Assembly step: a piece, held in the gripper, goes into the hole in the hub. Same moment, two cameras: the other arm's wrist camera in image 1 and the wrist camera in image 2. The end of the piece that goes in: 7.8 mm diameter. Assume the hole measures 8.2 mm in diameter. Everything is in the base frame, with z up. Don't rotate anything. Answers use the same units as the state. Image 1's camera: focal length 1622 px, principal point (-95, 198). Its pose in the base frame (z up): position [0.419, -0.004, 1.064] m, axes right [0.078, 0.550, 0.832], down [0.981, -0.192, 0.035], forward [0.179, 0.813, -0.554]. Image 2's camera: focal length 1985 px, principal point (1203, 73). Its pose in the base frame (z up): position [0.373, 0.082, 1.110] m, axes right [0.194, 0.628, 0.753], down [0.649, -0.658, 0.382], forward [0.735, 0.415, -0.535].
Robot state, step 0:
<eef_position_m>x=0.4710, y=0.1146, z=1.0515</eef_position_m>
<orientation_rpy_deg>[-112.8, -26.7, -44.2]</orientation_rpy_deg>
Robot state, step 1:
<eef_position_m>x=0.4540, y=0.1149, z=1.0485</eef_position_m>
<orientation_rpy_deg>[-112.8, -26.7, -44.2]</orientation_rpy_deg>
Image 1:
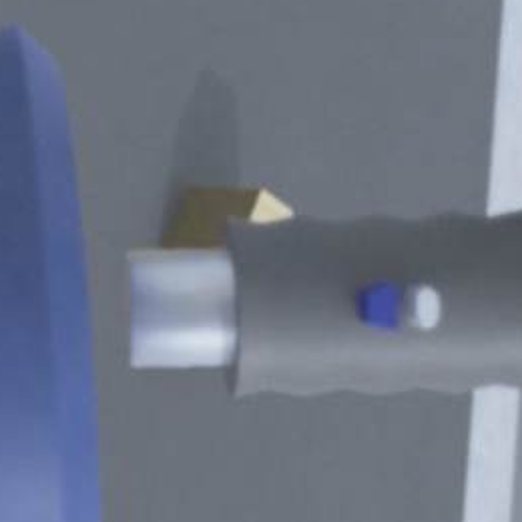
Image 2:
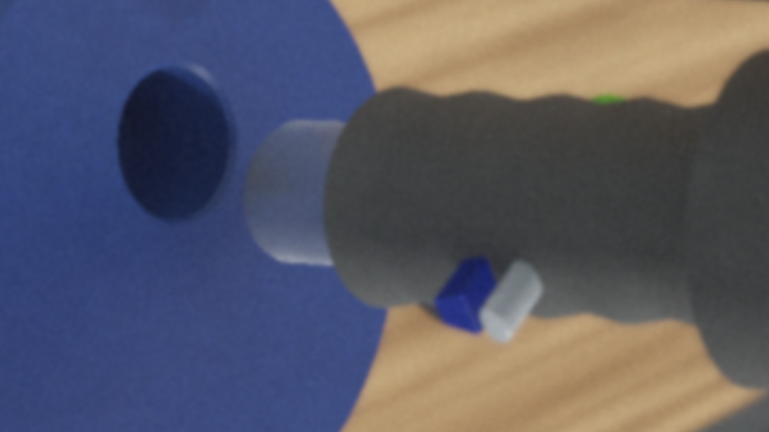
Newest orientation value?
[-112.8, -26.7, -44.2]
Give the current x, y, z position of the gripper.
x=0.4540, y=0.1149, z=1.0485
